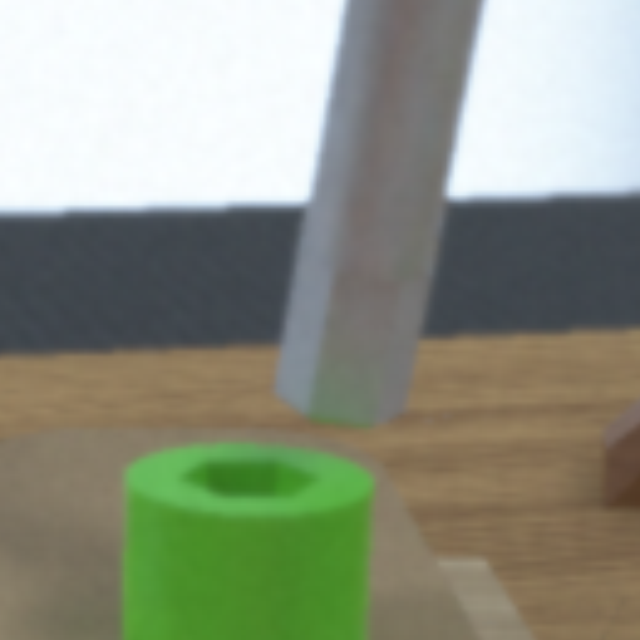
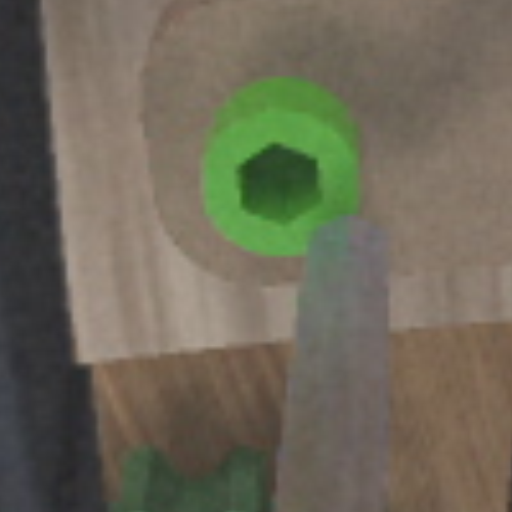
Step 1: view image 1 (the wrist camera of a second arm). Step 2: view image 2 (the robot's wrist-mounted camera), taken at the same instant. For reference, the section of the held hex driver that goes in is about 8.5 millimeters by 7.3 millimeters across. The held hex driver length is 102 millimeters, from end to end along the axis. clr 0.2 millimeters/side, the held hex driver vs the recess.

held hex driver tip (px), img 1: (337, 409)
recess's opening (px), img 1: (249, 478)
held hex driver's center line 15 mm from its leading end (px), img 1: (380, 182)
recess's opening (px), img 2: (279, 184)
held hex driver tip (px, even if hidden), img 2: (348, 247)
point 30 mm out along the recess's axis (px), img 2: (275, 305)
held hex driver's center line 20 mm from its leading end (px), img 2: (339, 357)
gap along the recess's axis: 3 mm
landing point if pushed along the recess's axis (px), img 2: (347, 237)
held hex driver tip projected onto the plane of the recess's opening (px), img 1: (336, 451)

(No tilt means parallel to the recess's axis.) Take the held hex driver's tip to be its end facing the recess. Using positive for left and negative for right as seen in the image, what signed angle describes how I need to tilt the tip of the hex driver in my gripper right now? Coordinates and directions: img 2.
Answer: 3°

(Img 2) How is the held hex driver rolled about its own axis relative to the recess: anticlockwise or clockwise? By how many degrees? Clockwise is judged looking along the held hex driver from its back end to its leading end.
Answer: clockwise, 6 degrees

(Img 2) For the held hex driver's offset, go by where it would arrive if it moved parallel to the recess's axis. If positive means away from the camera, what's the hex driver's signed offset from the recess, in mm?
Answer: +6 mm

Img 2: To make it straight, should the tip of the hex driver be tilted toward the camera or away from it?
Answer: The tip should be tilted 8° away from the camera.

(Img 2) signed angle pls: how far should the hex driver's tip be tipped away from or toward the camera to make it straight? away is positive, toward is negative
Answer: +8°

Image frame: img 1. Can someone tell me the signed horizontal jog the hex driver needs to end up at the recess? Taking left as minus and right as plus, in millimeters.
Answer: -5 mm
